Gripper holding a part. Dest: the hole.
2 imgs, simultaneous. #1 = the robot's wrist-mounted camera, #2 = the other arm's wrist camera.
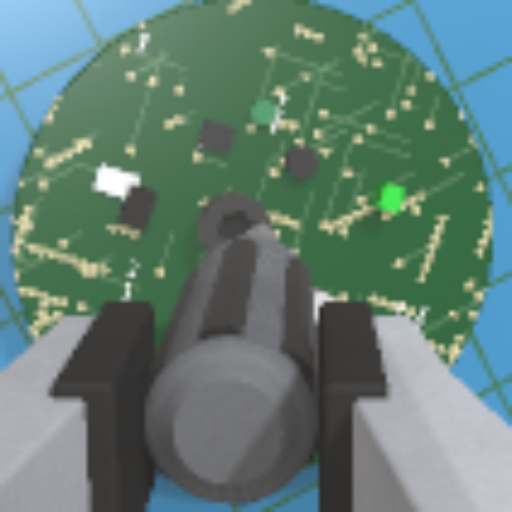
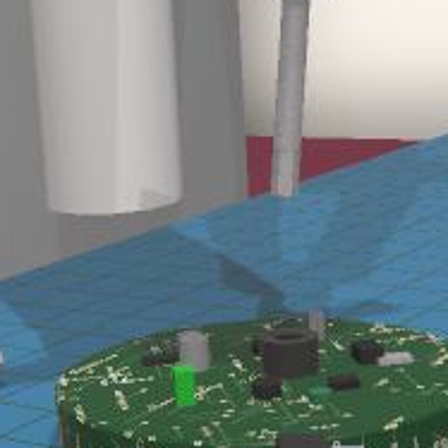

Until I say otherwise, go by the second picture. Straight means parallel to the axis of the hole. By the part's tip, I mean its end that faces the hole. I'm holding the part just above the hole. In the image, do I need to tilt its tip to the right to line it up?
Yes
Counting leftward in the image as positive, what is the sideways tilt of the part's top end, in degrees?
-6°
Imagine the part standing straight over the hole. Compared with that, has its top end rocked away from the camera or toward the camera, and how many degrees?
Away from the camera, 8 degrees.
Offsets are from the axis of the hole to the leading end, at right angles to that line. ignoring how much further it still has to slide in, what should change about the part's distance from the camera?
make it farther
